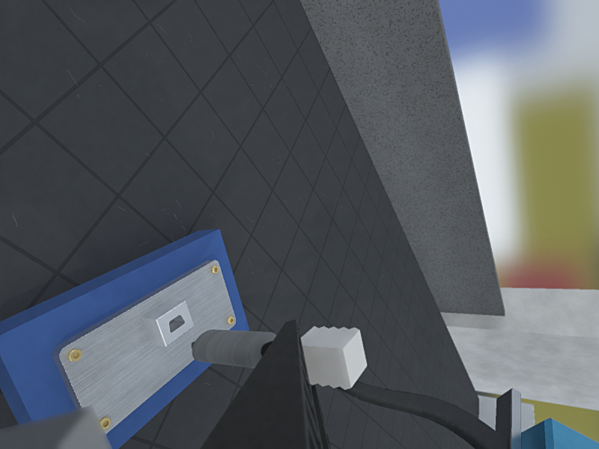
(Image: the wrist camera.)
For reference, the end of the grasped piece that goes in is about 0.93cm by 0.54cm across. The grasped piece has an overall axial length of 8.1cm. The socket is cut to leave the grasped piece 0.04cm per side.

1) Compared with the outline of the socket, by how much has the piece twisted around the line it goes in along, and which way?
Clockwise, 7°.

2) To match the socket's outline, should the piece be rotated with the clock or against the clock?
against

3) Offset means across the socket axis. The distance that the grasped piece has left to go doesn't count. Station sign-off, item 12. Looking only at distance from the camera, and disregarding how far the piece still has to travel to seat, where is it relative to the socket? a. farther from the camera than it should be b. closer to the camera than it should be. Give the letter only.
b

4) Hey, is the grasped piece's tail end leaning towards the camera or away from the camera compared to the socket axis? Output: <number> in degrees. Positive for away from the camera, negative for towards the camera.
-2

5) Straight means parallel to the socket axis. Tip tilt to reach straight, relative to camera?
2° toward the camera.

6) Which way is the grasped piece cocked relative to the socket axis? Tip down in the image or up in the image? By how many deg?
down, 3°

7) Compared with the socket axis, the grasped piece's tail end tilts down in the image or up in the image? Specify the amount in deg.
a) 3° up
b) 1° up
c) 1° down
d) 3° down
a

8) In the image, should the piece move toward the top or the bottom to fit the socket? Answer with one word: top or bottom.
top

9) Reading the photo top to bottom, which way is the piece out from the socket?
Toward the bottom

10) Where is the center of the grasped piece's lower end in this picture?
(194, 343)

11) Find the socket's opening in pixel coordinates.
(176, 323)

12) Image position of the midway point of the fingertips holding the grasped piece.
(299, 348)

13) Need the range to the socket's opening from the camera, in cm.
21.1 cm

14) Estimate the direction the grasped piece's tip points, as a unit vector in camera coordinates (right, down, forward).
[-0.82, 0.13, 0.55]

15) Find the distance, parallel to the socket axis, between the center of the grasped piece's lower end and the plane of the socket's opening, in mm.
29.6 mm

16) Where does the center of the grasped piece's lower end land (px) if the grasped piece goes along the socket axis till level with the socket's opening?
(154, 337)

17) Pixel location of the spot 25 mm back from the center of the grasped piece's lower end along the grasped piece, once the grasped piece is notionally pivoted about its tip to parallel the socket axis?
(234, 350)
